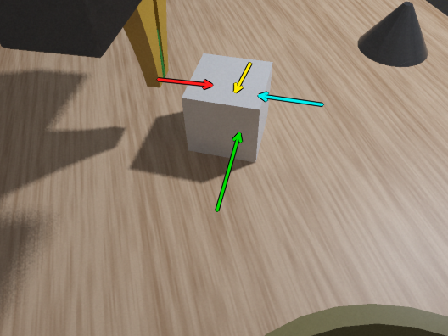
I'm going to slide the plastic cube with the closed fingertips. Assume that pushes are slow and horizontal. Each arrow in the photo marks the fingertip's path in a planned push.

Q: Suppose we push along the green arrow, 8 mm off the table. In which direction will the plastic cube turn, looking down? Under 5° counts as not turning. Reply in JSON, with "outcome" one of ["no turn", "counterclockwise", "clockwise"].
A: {"outcome": "counterclockwise"}
